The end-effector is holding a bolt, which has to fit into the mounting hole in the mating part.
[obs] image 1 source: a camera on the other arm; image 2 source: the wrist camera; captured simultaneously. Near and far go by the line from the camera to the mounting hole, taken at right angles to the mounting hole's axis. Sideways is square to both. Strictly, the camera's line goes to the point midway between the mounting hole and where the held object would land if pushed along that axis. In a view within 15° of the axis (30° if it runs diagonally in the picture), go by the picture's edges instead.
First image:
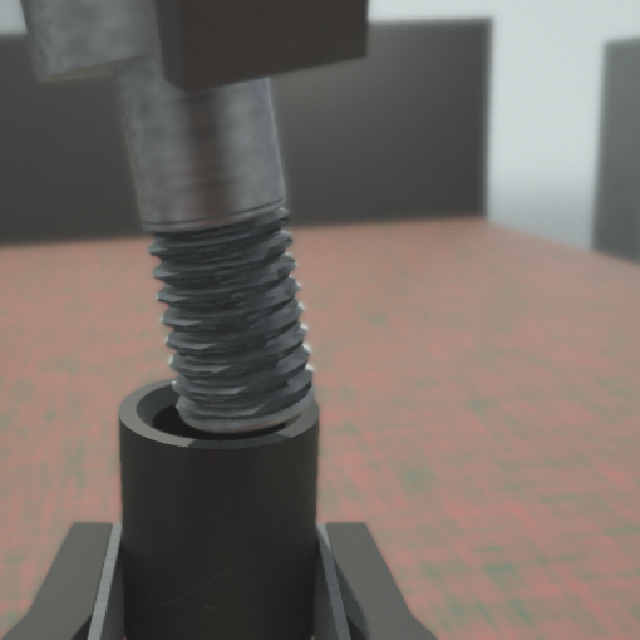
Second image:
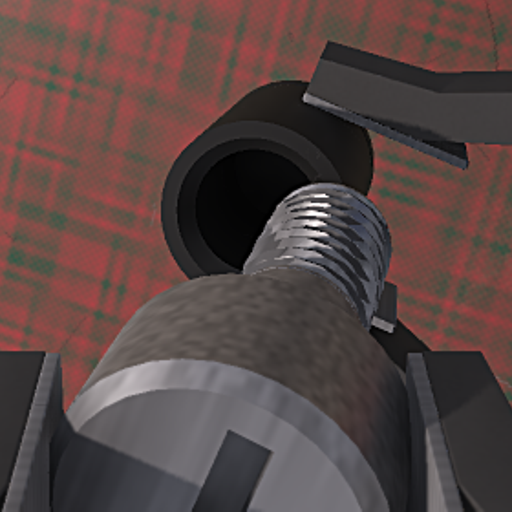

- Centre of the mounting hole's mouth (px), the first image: (219, 406)
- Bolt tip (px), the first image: (247, 404)
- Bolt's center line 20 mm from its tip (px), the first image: (217, 230)
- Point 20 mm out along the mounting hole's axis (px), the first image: (219, 250)
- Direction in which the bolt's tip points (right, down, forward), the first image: [0.17, 0.96, 0.23]
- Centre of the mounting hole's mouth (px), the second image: (253, 216)
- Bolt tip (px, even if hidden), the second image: (331, 237)
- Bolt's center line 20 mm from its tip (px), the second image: (296, 320)
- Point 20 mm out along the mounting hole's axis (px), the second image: (218, 266)
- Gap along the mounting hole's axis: 4.3 mm
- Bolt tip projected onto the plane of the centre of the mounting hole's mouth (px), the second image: (335, 227)
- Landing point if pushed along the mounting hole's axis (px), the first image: (247, 440)
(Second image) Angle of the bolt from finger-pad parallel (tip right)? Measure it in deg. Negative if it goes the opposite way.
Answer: +15
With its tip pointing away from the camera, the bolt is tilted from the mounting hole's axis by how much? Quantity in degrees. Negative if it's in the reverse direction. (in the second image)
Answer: -10
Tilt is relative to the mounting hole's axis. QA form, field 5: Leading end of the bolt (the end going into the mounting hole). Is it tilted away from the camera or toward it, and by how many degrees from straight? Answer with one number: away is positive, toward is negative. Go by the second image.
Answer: -10°
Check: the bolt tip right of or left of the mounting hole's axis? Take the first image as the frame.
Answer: Right
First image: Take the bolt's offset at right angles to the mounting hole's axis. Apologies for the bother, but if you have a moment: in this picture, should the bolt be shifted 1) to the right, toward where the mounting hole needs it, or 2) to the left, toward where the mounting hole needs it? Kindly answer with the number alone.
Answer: 2
